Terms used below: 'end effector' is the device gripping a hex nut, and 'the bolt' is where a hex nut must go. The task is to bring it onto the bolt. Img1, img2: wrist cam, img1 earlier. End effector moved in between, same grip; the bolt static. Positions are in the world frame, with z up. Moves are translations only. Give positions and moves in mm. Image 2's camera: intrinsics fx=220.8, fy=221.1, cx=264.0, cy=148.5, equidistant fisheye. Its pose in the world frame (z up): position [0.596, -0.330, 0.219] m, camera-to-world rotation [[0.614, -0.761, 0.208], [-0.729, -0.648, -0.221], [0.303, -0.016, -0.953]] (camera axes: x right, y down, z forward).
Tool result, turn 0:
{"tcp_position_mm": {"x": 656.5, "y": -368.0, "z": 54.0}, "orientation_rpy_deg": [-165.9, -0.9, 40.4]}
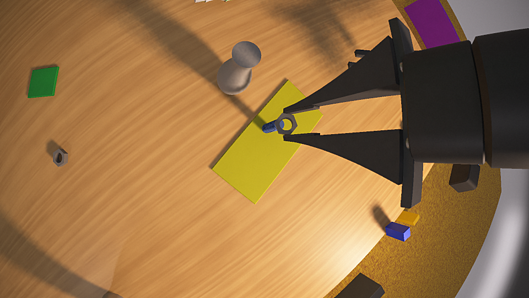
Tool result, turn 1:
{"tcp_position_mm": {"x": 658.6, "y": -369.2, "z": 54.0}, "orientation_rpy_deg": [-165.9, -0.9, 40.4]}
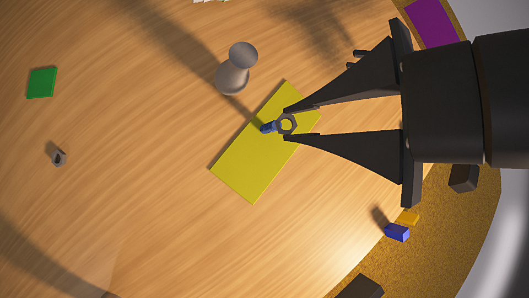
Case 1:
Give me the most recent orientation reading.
[-165.9, -0.9, 40.4]
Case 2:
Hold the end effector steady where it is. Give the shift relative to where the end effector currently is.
{"x": 0.0, "y": 0.0, "z": 0.0}
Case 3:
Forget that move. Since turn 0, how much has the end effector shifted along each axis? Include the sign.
{"x": 2.1, "y": -1.2, "z": 0.0}
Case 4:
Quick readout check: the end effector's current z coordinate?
54.0
